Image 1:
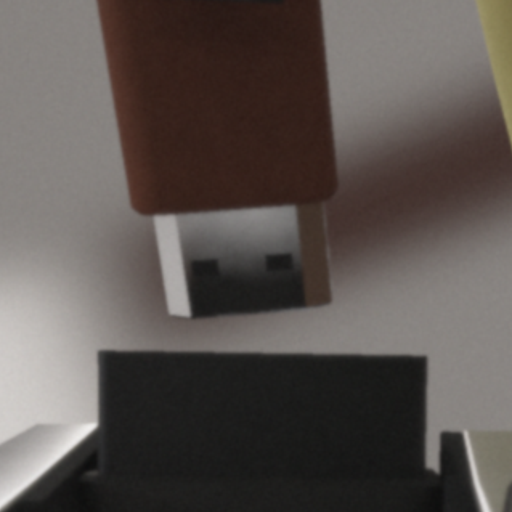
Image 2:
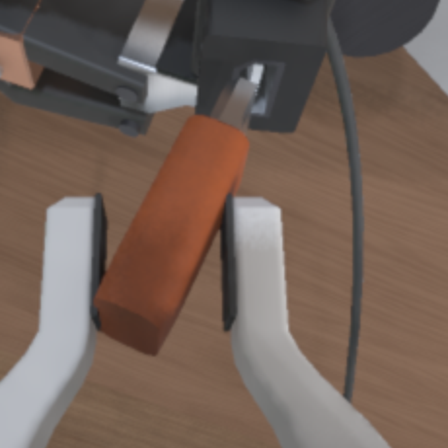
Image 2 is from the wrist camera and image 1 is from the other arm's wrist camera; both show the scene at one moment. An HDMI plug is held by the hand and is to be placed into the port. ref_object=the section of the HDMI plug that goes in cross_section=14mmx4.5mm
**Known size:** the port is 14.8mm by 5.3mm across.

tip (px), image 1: (251, 309)
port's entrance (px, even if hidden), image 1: (274, 358)
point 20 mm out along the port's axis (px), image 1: (275, 128)
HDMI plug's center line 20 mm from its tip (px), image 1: (219, 60)
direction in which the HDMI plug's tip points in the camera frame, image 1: [0.07, 0.92, 0.38]
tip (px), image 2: (238, 104)
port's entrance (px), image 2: (253, 89)
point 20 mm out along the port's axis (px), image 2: (245, 207)
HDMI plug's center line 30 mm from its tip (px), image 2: (154, 272)
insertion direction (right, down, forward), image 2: [0.11, -0.90, 0.43]
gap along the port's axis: 4.0 mm
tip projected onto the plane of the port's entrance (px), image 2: (240, 82)
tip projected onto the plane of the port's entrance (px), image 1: (251, 356)
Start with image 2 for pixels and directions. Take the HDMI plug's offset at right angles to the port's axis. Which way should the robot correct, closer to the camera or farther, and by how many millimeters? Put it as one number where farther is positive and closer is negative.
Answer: +1.9 mm
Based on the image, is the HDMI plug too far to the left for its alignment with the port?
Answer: Yes
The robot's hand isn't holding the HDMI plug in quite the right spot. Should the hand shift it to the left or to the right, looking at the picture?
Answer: It should shift it to the right.
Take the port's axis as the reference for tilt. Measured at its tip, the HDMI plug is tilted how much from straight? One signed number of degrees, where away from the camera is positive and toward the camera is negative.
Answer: +6.9°
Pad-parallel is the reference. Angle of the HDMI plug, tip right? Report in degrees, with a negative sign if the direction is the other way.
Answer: 24.7
